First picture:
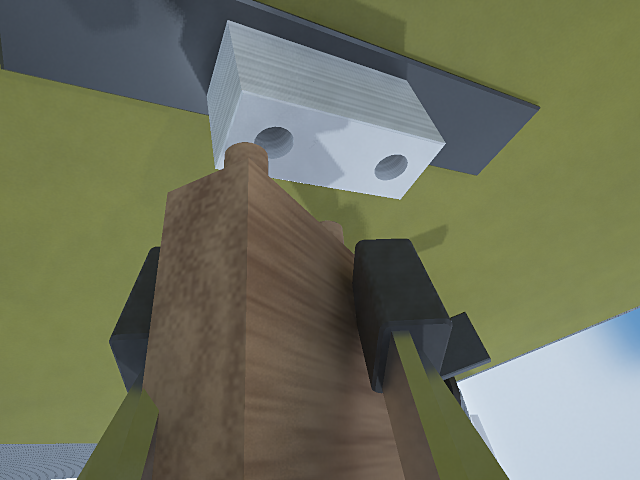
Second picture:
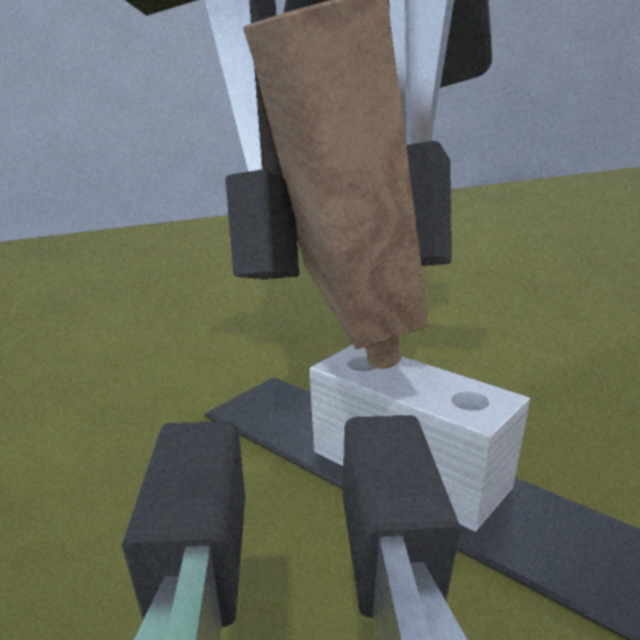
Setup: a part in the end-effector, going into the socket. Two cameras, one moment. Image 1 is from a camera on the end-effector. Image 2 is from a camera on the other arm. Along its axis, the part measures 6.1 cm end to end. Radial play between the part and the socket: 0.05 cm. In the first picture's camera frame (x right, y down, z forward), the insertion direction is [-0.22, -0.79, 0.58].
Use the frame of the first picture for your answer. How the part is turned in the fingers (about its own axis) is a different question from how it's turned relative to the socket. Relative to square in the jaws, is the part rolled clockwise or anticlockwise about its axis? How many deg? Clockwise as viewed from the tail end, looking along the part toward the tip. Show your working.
Across its tip, its midline runs from (277, 201) to (307, 190)
Square in the fingers, that would run from (274, 196) to (309, 195)
So it's rolled about 31° anticlockwise
Final answer: anticlockwise, 31°
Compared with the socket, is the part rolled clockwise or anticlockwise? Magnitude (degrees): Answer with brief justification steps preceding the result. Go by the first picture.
Across its tip, its midline runs from (277, 201) to (307, 190)
Matched to the socket, that would run from (285, 205) to (299, 186)
So it's rolled about 36° clockwise
Final answer: clockwise, 36°
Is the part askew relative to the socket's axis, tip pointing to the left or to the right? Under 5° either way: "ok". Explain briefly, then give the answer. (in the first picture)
Tip at (292, 196)
30 mm back along its center line: (299, 349)
If it were straight, that would be at (328, 337)
The difference has a component of 34.1 px to the left
At about 6.3 px/mm, that's 34.1 / 6.3 = 5.4 mm
Its tail end leans asin(5.4 / 30) = 10° that way, so its tip points to the right
Final answer: right
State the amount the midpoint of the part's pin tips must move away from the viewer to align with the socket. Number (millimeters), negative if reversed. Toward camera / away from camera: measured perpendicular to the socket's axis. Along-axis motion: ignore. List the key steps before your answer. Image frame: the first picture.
The first picture: tip at (292, 196), socket at (337, 156)
The second picture: tip at (365, 331), socket at (413, 381)
Let g be the gap along the axis, d the offset away from the first picture's camera, and s the offset to the right in the first picture
s ≈ -11.3 mm
In the first picture it looks 3.9 mm out along the axis: 0.71 g + 0.71 d + 0.06 s = 3.9
In the second picture it looks 11.1 mm out along the axis: 0.88 g - 0.48 d + 0.05 s = 11.1
Solving: g = 10.9 mm, d = -4.4 mm
Final answer: 4.4
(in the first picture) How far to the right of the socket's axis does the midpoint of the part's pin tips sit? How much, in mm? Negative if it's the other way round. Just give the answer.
-11.3
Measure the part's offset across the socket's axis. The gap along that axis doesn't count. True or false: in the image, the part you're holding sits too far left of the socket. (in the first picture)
True
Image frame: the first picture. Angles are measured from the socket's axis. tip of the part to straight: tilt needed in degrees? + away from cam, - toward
+6°
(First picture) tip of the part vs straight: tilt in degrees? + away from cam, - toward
-6°
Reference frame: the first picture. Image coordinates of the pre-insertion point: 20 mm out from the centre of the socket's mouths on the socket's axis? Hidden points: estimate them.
(363, 226)
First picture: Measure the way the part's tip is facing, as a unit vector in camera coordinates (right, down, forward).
[-0.07, -0.88, 0.48]
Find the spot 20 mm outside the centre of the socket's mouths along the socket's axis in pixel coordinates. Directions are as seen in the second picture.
(417, 299)
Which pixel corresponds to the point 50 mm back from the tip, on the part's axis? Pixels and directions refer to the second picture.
(314, 86)
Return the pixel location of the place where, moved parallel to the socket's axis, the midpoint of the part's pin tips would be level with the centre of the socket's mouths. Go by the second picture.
(364, 372)
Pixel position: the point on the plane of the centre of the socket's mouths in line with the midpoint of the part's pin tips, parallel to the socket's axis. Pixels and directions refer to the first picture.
(282, 158)
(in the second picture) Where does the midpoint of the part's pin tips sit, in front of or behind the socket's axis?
behind
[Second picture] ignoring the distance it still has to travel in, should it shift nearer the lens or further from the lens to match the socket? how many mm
nearer the lens, 3.8 mm
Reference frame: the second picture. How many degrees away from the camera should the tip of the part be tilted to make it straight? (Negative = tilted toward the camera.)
-6°
